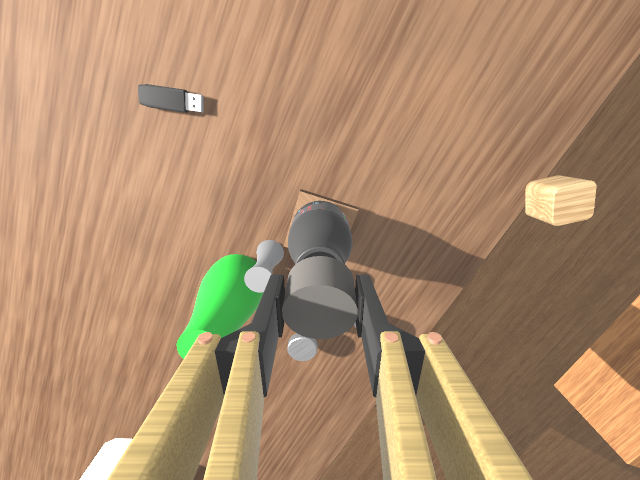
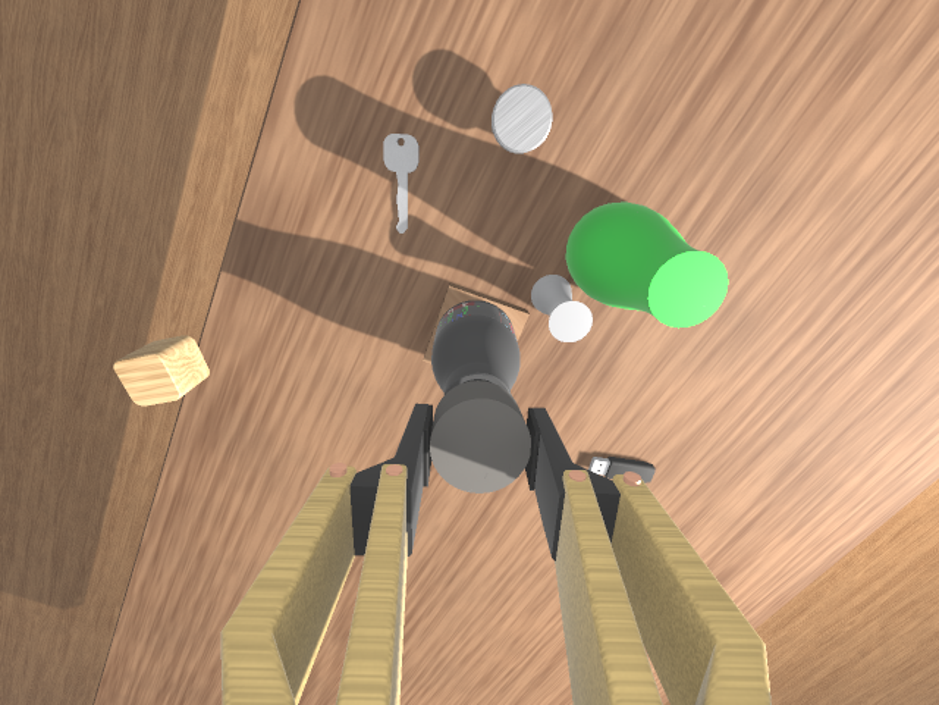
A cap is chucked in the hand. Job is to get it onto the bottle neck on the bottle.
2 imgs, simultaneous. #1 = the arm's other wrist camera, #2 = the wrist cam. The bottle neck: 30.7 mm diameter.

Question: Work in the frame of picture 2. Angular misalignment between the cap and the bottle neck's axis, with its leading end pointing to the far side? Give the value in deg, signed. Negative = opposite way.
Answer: 11
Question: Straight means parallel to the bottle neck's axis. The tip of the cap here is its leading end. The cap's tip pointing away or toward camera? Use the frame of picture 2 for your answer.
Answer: away
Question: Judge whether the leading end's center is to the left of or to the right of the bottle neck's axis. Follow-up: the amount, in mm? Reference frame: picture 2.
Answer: left, 0.3 mm
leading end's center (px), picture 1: (320, 282)
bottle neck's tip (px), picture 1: (320, 271)
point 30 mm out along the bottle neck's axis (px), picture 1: (320, 298)
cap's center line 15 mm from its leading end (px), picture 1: (320, 302)
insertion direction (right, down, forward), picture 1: [0.00, -0.35, 0.94]
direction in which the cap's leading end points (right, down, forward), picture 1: [0.02, -0.53, 0.85]
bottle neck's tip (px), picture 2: (477, 404)
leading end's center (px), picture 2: (477, 423)
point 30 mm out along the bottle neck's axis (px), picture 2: (479, 445)
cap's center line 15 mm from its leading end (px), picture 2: (479, 438)
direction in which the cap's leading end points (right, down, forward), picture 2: [-0.03, -0.21, 0.98]
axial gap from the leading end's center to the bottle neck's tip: 14.6 mm
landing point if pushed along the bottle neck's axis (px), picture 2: (476, 404)
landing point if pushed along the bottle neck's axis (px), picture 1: (320, 270)
